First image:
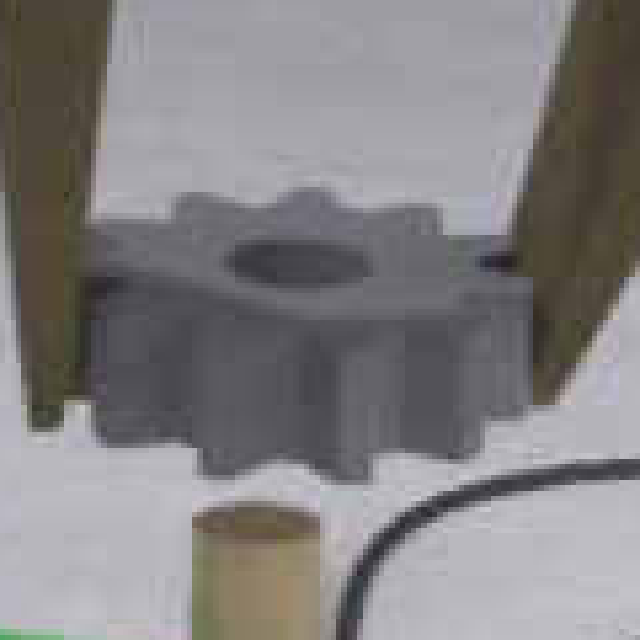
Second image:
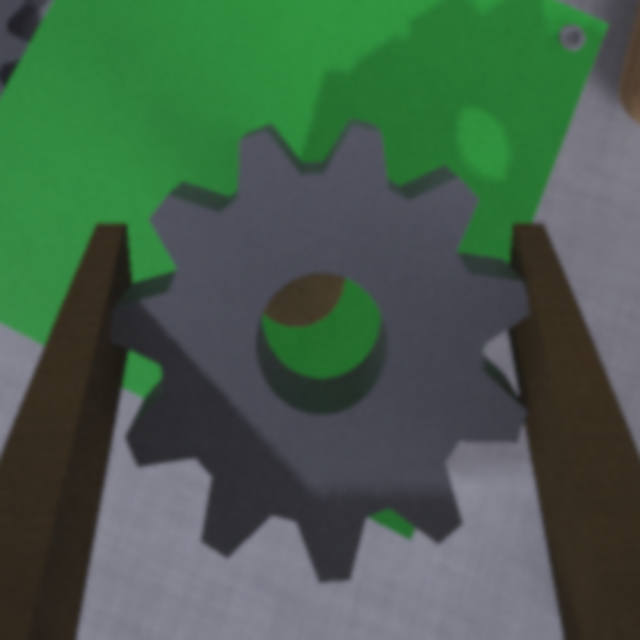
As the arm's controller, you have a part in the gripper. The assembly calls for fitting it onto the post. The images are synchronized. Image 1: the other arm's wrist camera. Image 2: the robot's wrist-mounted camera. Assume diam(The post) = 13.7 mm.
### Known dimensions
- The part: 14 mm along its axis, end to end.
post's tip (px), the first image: (258, 523)
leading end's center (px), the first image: (296, 391)
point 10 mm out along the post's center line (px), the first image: (260, 432)
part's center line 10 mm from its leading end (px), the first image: (298, 299)
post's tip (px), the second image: (296, 273)
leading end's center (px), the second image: (321, 313)
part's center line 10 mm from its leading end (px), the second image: (321, 334)
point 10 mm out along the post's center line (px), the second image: (296, 281)
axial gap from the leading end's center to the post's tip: 15 mm
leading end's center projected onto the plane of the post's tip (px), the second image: (318, 298)
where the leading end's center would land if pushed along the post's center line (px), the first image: (292, 532)

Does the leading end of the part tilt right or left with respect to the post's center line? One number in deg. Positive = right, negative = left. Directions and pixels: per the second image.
1

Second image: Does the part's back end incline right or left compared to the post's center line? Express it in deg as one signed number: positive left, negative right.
1

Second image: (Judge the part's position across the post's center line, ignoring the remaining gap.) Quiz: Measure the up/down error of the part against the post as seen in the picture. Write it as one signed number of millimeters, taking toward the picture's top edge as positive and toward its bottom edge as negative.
-3 mm

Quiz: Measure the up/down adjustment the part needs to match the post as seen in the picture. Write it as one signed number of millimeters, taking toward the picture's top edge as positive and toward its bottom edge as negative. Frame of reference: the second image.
+3 mm
